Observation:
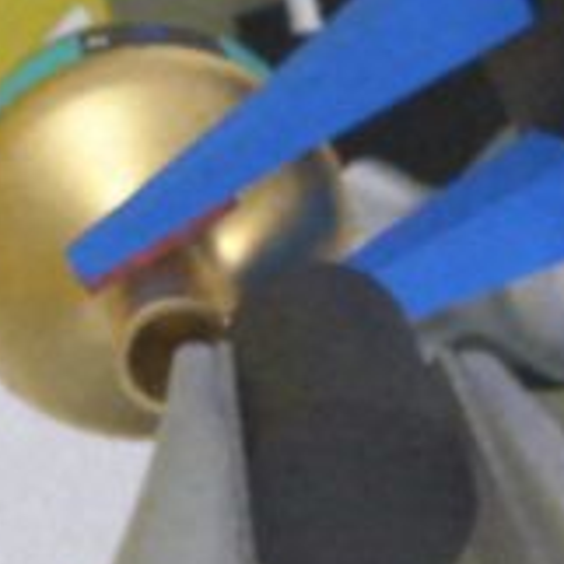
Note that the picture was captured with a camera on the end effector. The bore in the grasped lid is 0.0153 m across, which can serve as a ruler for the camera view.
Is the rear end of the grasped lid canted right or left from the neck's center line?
Left
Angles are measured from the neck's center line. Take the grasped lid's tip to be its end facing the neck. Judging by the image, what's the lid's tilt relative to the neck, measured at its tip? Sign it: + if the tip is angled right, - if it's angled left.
5.5°
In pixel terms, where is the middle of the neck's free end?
(177, 358)
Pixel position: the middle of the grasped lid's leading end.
(317, 347)
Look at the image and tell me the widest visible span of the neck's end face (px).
125 px
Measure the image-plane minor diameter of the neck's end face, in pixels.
115 px
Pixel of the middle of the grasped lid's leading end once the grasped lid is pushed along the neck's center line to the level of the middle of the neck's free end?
(309, 332)
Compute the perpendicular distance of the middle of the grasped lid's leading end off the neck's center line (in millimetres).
15 mm
